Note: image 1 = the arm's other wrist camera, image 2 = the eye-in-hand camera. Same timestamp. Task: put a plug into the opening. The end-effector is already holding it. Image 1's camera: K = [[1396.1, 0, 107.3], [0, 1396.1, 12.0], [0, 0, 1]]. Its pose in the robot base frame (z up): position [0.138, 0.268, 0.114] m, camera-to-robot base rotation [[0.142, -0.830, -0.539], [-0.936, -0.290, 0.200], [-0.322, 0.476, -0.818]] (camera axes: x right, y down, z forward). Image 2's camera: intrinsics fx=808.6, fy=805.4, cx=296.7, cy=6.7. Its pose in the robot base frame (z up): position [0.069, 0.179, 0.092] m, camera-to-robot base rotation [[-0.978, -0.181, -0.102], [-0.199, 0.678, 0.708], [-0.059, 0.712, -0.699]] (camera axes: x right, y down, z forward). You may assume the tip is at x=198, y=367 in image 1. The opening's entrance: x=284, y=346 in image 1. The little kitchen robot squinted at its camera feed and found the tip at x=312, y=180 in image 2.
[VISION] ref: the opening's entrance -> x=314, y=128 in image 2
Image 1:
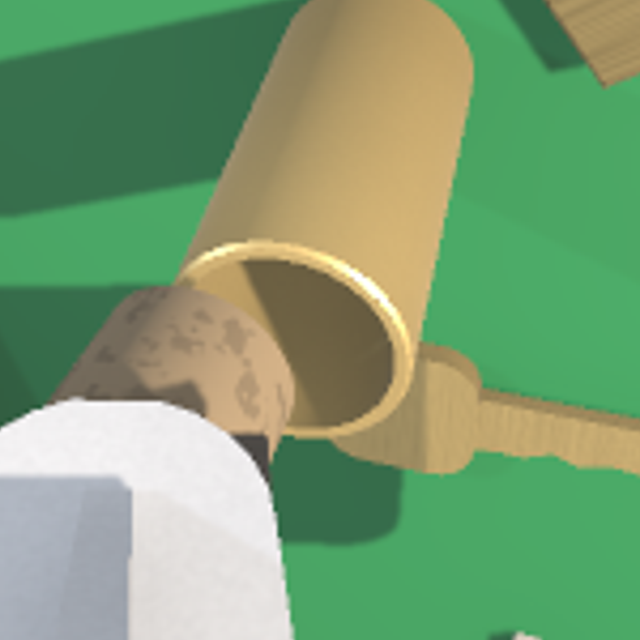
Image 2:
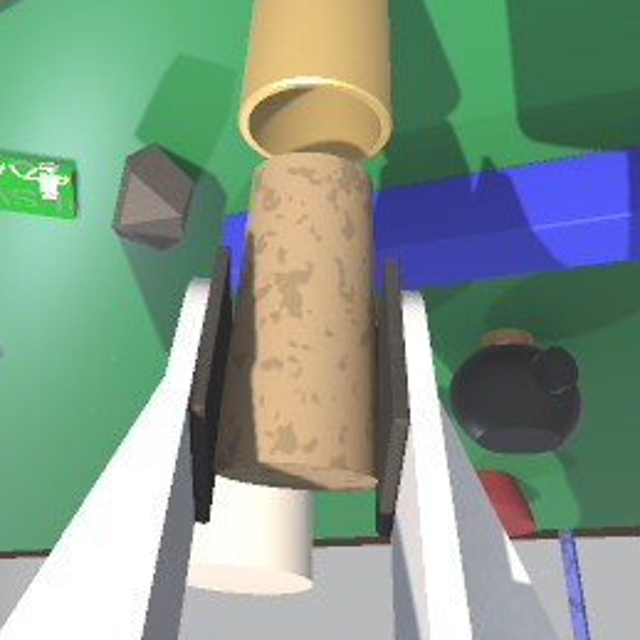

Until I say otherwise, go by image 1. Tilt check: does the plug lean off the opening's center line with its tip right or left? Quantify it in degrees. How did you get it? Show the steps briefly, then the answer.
Tip at x=198, y=367
10 mm back along its center line: x=150, y=451
If it were straight, that would be at x=163, y=455
The difference has a component of 14.1 px left
At about 12.98 px/mm, that's 14.1 / 12.98 = 1.1 mm
Its back end leans asin(1.1 / 10) = 6° that way, so its tip points right
Answer: 6° right
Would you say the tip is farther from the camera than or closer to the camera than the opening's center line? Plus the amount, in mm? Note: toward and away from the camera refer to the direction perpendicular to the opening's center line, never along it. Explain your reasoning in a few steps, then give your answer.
Image 1: tip at x=198, y=367, opening at x=284, y=346
Image 2: tip at x=312, y=180, opening at x=314, y=128
Let g be the gap along the axis, d the offset away from image 1's camera, and s the offset to the right in image 1
s ≈ -6.1 mm
In image 1 it looks 4.1 mm out along the axis: 0.69 g + 0.72 d + 0.03 s = 4.1
In image 2 it looks 0.1 mm across the axis (right is positive): 0.97 d + 0.24 s = 0.1
Solving: g = 4.5 mm, d = 1.6 mm
Answer: 1.6 mm farther
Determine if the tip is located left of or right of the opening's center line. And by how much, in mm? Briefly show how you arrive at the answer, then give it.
Tip at x=198, y=367, opening at x=284, y=346
Gap along the axis ≈ 4.4 mm
Pushed straight in, it lands at x=211, y=332
Its miss has a component of 72.9 px left
Scale that way ≈ 11.89 px/mm
Offset = 72.9 / 11.89 = 6.1 mm
Answer: 6.1 mm left
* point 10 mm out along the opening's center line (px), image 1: x=256, y=431
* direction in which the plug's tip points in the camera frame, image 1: [0.42, -0.45, 0.78]
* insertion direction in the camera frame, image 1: [0.32, -0.48, 0.82]
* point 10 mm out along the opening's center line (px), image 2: x=311, y=191
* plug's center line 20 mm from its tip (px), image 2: x=304, y=326
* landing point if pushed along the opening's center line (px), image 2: x=313, y=154
